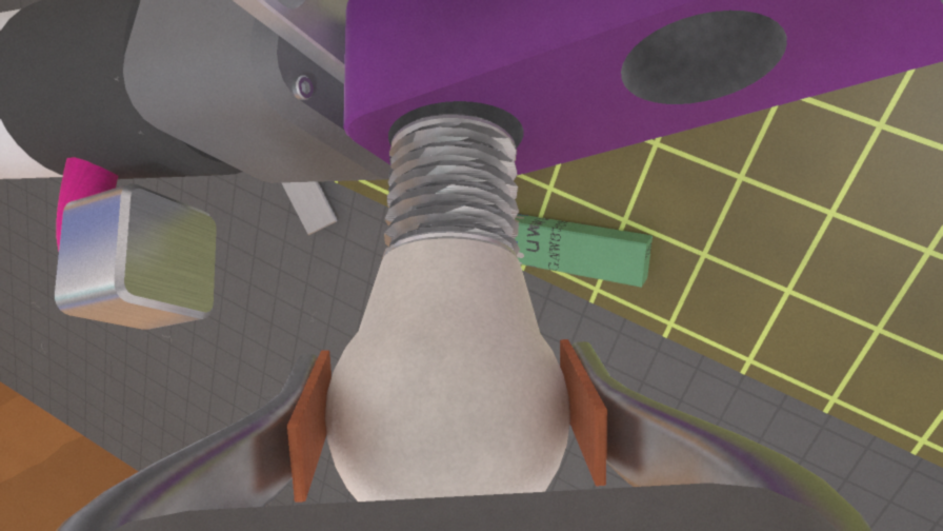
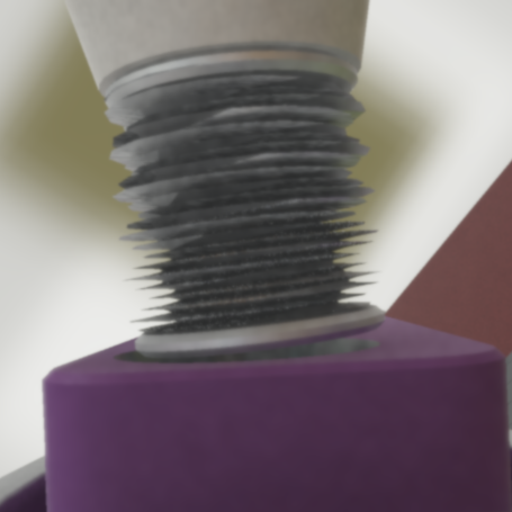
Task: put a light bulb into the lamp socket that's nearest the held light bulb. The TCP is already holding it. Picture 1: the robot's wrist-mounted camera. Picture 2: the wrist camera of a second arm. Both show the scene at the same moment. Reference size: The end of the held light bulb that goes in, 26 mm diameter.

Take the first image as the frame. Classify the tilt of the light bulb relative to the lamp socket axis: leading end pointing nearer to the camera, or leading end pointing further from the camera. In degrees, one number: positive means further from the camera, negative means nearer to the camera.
3
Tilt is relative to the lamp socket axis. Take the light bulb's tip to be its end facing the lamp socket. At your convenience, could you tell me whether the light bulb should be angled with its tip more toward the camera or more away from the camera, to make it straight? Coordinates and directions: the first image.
Toward
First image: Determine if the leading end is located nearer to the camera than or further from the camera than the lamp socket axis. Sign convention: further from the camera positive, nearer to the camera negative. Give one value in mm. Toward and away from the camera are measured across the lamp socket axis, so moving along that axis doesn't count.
2
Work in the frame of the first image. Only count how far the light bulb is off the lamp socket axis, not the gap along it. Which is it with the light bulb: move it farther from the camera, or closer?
Move it closer to the camera, 2 mm.
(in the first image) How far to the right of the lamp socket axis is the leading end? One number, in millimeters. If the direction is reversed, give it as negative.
-1
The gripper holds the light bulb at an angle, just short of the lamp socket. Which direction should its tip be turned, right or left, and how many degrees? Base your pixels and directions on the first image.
Left, 3 degrees
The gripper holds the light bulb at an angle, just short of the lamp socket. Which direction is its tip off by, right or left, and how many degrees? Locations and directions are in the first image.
Right, 3 degrees
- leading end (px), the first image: (453, 146)
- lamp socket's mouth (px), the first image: (456, 137)
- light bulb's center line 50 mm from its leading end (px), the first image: (448, 393)
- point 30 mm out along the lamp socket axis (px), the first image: (461, 281)
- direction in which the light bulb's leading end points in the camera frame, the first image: [0.01, -0.93, 0.37]
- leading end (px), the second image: (262, 339)
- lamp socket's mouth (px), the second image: (249, 348)
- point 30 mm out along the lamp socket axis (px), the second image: (236, 56)
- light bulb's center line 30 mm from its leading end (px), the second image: (228, 41)
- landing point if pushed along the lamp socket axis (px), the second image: (263, 349)
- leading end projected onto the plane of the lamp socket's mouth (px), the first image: (453, 142)
